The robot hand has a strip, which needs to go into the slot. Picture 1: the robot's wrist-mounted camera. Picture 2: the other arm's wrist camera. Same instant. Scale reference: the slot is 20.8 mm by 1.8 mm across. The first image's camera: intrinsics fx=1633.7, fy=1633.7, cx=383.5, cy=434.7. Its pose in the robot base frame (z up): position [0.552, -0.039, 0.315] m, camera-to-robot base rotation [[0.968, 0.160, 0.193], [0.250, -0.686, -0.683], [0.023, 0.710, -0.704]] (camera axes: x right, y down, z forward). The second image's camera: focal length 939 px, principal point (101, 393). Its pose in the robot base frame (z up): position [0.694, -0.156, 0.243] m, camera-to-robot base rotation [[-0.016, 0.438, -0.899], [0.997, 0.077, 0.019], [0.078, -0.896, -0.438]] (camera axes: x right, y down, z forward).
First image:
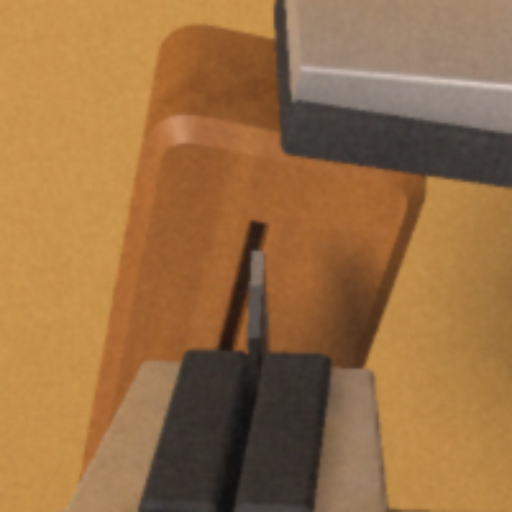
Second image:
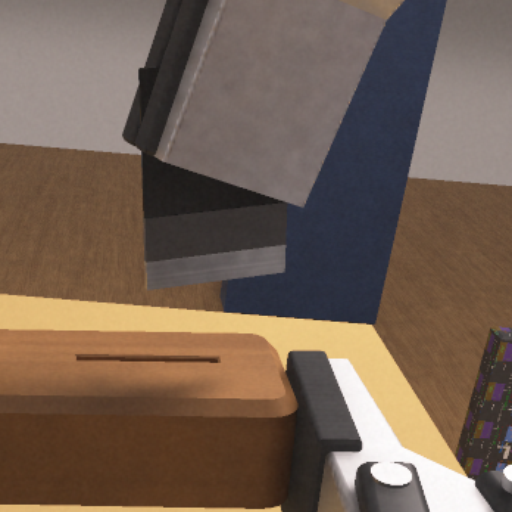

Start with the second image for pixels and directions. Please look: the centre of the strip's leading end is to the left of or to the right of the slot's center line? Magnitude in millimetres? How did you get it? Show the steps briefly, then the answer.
Leading end at (215, 279), slot at (147, 358)
Gap along the axis ≈ 12.5 mm
Pushed straight in, it lands at (210, 362)
Its miss has a component of 63.3 px right
Scale that way ≈ 6.89 px/mm
Offset = 63.3 / 6.89 = 9.2 mm
Answer: 9.2 mm right
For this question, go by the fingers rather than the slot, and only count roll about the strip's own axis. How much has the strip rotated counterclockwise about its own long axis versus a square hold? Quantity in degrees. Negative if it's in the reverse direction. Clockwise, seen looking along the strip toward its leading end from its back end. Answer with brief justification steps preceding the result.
Across its leading end, its midline runs from (146, 289) to (283, 271)
Square in the fingers, that would run from (146, 289) to (283, 271)
So it's rolled about 0°
Answer: 0
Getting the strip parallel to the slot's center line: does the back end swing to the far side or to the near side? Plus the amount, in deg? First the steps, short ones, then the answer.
If it were straight, the strip would be seen about 72° from end-on
It's seen about 70° from end-on
Its back end leans 72 - 70 = 2° to the near side, so its leading end points to the far side
Answer: 2° to the far side
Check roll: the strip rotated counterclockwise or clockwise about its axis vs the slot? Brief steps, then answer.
Across its leading end, its midline runs from (146, 289) to (283, 271)
Matched to the slot, that would run from (143, 283) to (288, 276)
So it's rolled about 14° counterclockwise
Answer: counterclockwise
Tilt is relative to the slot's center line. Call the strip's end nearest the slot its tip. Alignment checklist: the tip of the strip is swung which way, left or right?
right
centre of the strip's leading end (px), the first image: (263, 326)
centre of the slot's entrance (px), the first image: (241, 299)
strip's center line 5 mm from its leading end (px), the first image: (261, 368)
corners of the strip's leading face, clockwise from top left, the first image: (252, 251), (264, 251), (273, 394), (262, 394)
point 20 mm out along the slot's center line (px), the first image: (228, 448)
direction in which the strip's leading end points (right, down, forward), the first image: [0.00, -0.80, 0.61]
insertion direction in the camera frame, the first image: [0.00, -0.75, 0.66]
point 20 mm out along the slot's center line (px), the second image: (151, 223)
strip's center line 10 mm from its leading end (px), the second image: (215, 209)
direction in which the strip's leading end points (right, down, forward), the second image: [0.05, 0.89, 0.45]
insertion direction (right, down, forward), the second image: [-0.01, 0.90, 0.43]
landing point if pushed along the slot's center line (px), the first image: (270, 235)
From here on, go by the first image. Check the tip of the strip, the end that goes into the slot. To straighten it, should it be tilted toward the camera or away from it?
Away from it
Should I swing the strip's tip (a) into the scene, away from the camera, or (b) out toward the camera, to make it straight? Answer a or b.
a
